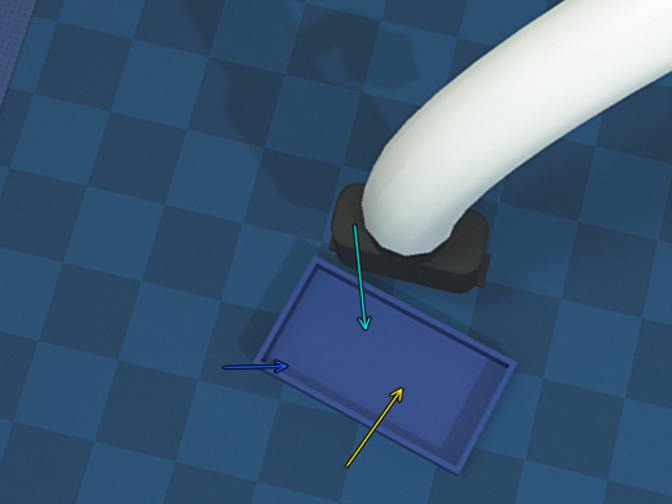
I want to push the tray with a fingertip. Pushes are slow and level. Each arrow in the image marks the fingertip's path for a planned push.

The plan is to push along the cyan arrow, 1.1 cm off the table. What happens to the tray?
It slides, and turns counterclockwise by about 15° (seen from above).
